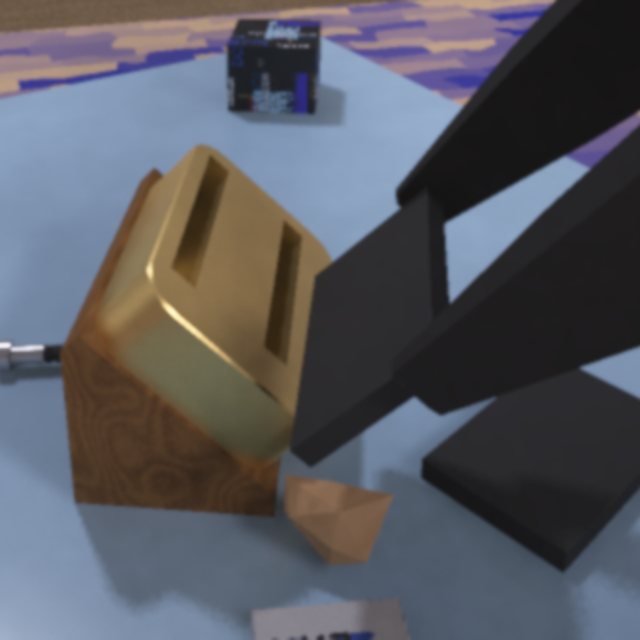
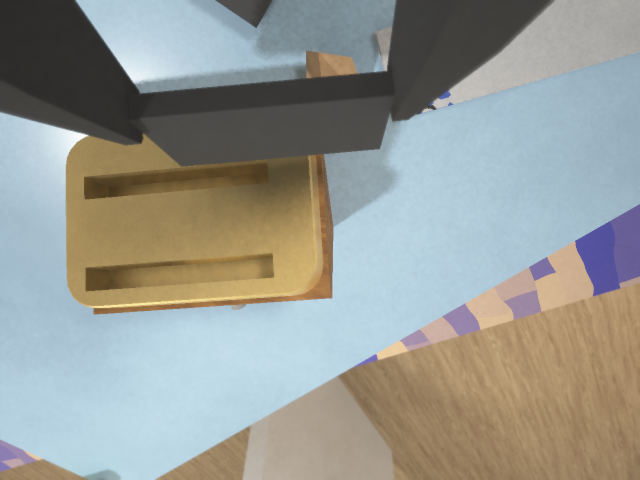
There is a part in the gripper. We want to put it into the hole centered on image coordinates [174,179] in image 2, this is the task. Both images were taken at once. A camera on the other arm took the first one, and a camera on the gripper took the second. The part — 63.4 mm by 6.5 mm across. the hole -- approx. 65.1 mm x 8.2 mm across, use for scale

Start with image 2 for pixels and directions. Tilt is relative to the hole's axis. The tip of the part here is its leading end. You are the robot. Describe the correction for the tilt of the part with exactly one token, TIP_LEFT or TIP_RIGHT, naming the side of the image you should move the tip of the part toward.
TIP_RIGHT
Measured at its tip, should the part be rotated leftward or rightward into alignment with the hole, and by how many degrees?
Rightward, 4°
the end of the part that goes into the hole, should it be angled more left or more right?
right
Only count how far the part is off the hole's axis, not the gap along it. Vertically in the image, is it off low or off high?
High
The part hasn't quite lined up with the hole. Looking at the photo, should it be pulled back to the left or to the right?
It should be pulled back to the left.
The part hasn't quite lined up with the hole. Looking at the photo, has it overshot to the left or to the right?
It has overshot to the right.
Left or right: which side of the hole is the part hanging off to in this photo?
right
